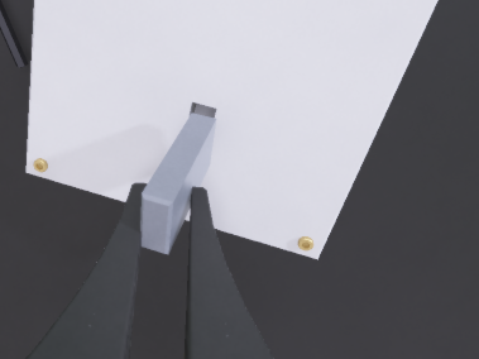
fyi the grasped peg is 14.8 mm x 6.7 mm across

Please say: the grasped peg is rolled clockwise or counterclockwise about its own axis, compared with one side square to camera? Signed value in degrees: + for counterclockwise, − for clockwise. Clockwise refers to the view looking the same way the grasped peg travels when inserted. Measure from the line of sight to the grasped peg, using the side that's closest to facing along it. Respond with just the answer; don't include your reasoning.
17
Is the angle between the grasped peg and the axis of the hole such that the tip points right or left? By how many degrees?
5° right
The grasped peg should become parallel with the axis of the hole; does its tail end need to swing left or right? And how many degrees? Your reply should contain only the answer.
5° right
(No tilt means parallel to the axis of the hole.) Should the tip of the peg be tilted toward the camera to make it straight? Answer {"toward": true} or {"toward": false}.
{"toward": false}
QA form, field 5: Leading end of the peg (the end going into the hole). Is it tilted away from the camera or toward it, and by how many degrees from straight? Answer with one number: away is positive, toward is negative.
-7°
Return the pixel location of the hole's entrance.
(198, 129)
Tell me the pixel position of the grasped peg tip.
(201, 138)
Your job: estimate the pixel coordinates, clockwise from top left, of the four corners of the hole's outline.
(192, 101), (216, 108), (204, 155), (180, 149)
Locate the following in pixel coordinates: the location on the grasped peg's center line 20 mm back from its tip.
(178, 182)
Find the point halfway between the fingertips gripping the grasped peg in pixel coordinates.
(169, 189)
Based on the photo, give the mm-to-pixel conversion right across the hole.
3.6
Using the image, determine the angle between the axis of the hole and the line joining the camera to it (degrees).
27
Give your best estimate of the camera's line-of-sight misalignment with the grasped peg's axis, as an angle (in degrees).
35
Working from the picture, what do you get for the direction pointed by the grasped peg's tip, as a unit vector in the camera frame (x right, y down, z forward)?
[0.32, -0.50, 0.81]
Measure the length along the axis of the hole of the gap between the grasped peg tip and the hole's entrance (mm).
4.7
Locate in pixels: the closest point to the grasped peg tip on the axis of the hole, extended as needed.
(195, 136)
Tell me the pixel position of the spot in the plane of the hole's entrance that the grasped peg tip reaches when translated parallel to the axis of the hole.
(204, 130)
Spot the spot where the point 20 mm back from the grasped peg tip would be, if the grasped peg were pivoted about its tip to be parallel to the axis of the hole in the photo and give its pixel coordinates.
(188, 177)
